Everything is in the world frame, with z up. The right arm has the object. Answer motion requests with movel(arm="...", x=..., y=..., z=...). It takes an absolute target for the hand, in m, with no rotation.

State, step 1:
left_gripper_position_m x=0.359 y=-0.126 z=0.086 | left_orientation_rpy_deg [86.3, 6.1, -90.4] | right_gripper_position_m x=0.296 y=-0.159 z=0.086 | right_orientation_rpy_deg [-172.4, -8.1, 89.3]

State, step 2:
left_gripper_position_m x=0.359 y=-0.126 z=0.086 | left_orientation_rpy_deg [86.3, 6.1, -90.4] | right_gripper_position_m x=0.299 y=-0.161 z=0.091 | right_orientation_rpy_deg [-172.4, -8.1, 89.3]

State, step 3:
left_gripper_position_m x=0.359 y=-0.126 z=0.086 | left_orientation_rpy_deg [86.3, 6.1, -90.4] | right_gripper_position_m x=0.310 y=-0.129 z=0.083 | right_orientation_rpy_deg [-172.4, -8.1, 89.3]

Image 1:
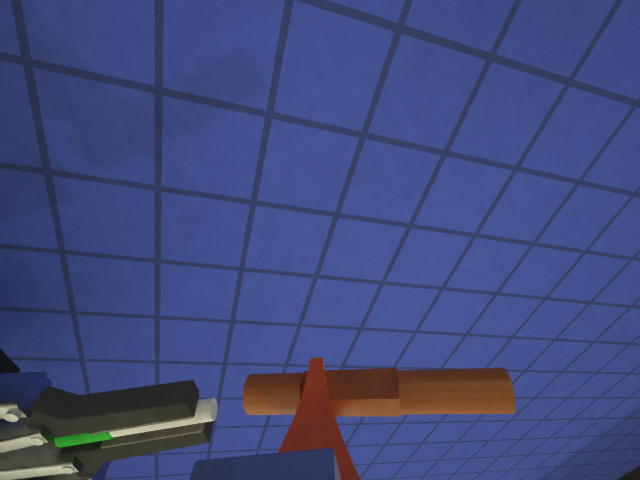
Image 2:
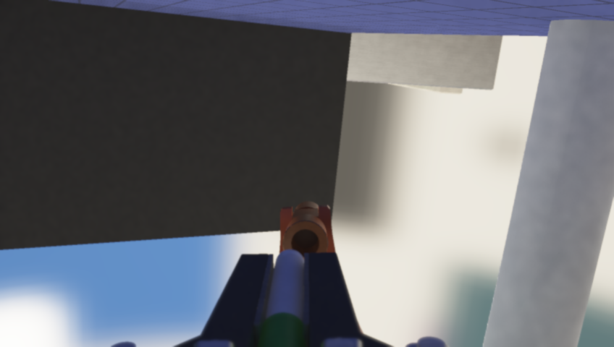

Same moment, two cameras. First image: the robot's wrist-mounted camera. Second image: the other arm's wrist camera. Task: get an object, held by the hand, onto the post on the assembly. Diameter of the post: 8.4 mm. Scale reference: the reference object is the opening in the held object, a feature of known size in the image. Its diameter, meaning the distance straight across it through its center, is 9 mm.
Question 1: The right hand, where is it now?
x=0.310 y=-0.129 z=0.083
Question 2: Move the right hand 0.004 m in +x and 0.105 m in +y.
movel(arm="right", x=0.314, y=-0.024, z=0.083)
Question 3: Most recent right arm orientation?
[-172.4, -8.1, 89.3]
